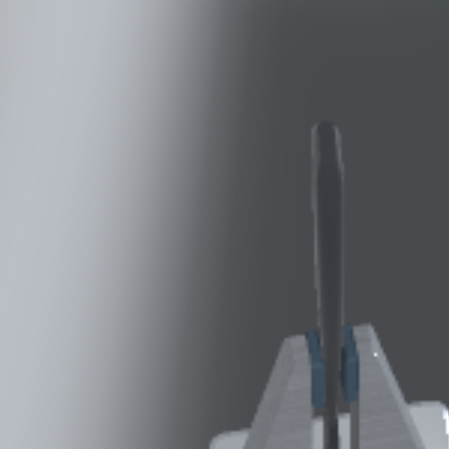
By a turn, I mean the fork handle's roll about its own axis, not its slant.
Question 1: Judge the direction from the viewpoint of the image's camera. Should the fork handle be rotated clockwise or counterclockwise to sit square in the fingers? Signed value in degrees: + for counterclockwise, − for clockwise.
5
